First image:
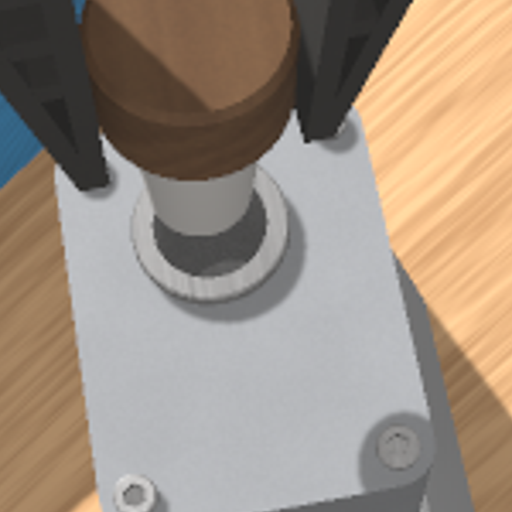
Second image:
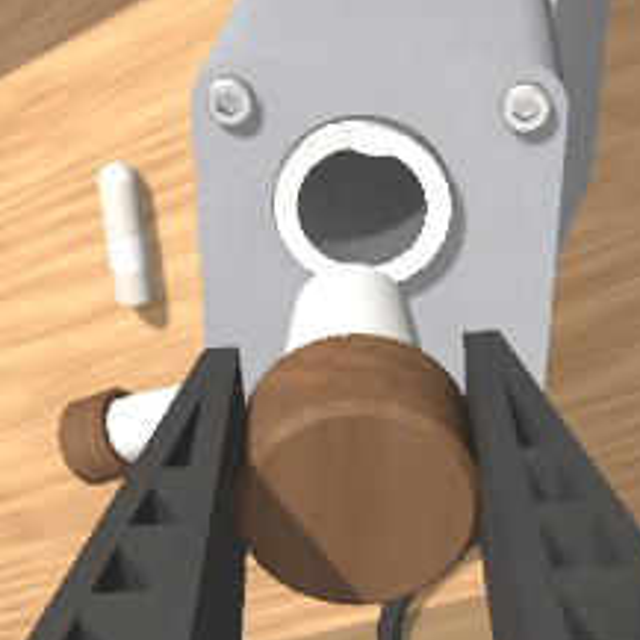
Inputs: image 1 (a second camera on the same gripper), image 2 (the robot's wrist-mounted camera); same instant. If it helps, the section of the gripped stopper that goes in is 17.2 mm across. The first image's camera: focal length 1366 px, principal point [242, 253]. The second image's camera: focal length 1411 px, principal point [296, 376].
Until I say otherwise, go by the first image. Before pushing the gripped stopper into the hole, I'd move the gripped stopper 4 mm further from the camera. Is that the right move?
Not yet. Tilt the gripped stopper's rear end 5° to the left, pivoting on its leading end. Then make that move, and push it straight in.
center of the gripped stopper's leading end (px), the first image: [200, 188]
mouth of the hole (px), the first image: [209, 223]
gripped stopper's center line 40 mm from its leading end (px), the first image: [189, 32]
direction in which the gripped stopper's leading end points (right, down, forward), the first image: [0.00, 0.38, 0.92]
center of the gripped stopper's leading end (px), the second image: [352, 315]
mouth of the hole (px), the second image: [361, 208]
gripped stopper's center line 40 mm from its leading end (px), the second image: [358, 502]
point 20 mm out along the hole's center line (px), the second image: [351, 275]
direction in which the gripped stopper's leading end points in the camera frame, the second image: [0.02, -0.49, 0.87]
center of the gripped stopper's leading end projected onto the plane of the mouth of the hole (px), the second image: [363, 236]
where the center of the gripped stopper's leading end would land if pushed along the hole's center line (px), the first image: [216, 247]

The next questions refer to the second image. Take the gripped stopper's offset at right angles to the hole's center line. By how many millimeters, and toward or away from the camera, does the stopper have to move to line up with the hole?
4 mm toward the camera.
